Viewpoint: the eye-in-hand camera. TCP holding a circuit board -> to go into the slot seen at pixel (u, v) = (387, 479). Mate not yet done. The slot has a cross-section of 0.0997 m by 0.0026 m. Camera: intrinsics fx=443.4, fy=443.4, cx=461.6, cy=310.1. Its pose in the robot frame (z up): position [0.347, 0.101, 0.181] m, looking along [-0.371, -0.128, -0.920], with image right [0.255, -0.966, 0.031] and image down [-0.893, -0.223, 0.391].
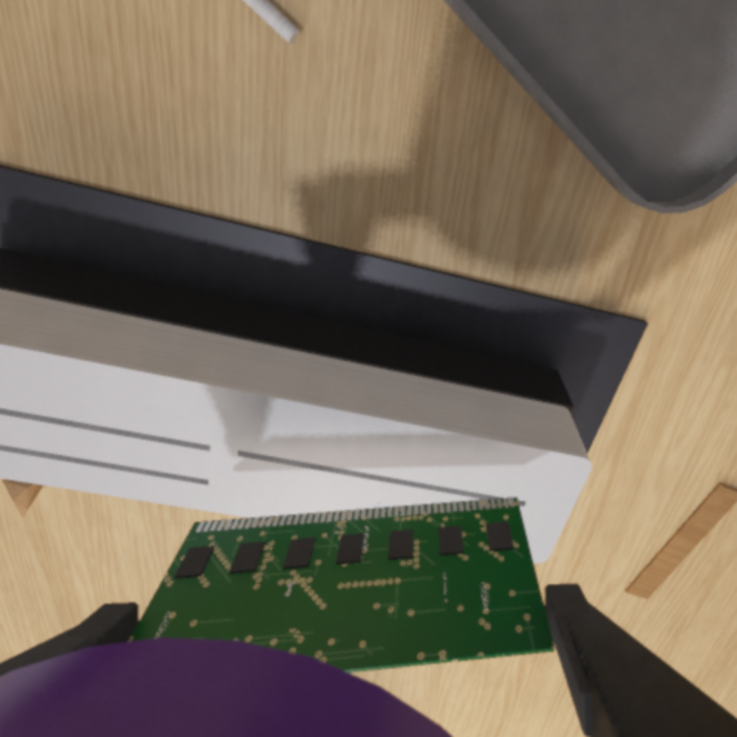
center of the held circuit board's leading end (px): (360, 510)
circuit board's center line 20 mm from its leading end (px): (350, 570)
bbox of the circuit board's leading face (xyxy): [203, 496, 509, 524]
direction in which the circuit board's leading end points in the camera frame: [-0.08, -0.40, 0.91]
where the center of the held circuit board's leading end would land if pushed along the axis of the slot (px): (367, 476)
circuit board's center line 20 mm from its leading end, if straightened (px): (346, 570)
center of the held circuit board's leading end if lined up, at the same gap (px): (382, 514)
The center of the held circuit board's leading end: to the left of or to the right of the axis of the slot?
left
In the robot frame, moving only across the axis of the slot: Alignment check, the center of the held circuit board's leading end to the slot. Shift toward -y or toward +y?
-y
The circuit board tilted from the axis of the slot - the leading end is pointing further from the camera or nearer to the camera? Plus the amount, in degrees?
0°
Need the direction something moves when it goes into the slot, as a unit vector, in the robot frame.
[0.00, 0.00, -1.00]
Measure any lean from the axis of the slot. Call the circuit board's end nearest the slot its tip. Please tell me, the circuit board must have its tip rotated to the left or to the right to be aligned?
To the right.
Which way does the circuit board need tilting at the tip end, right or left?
Right
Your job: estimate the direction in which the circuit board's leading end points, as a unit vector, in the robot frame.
[0.00, 0.05, -1.00]
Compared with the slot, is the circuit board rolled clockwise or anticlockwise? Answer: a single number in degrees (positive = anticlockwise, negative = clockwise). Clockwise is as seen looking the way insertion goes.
16
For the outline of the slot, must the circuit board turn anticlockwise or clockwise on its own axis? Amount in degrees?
16° clockwise
